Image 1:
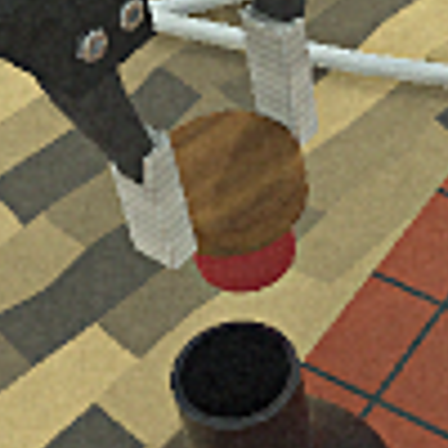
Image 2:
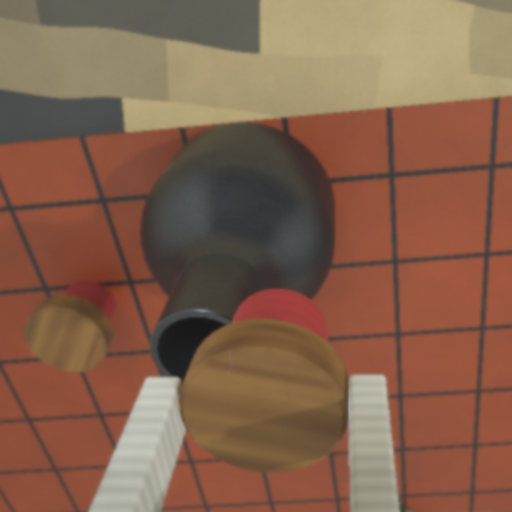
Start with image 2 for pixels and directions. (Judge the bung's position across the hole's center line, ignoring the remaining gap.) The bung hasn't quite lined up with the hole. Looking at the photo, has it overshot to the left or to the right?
It has overshot to the right.

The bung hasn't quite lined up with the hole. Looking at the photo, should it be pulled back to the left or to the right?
It should be pulled back to the left.

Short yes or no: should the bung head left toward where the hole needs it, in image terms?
Yes

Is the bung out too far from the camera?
No

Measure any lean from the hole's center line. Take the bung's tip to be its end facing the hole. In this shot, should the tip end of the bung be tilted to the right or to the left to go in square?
It should be tilted to the left.

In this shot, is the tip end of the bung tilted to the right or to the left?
It's tilted to the right.
